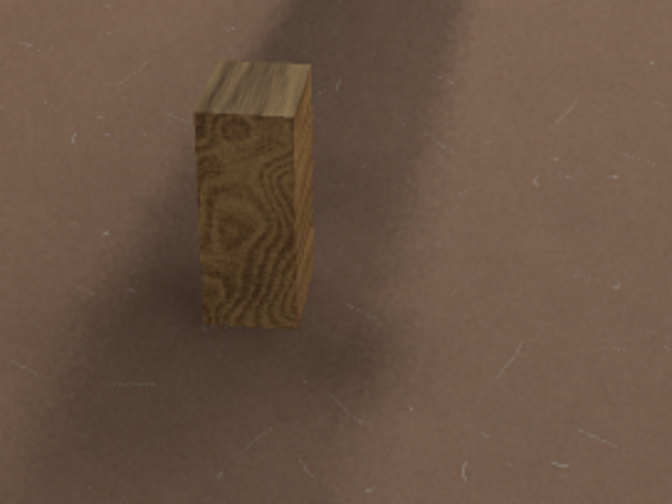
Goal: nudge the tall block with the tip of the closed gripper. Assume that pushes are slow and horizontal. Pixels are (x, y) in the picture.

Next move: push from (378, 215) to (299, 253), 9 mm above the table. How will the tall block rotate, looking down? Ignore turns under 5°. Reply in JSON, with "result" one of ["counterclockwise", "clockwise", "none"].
{"result": "none"}

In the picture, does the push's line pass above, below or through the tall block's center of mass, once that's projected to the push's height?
Through it

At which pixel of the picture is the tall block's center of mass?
(256, 195)

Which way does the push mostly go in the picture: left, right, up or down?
left
